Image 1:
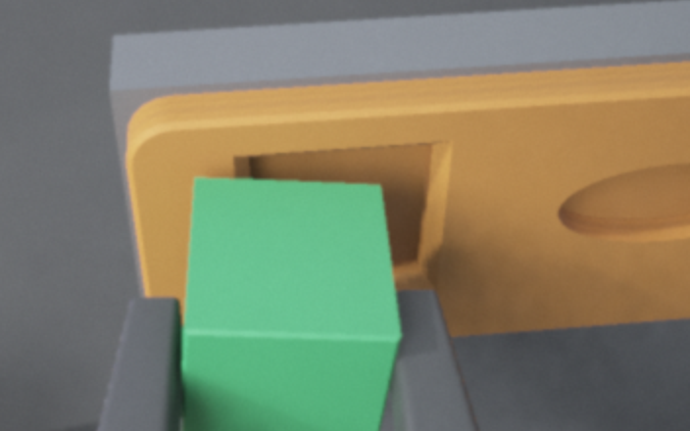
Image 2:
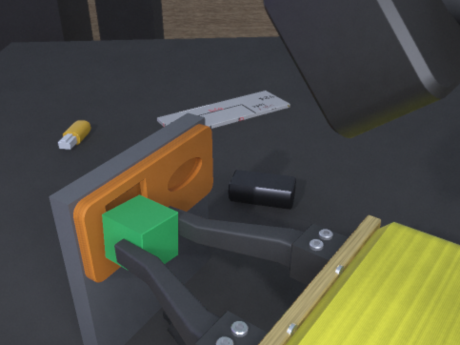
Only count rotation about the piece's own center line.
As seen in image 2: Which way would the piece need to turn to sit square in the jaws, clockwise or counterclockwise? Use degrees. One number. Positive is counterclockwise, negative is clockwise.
+5
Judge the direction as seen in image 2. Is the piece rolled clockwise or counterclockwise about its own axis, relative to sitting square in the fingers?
Clockwise
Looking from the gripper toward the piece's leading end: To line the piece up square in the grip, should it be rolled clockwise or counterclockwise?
Counterclockwise
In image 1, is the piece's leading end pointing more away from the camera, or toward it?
Away
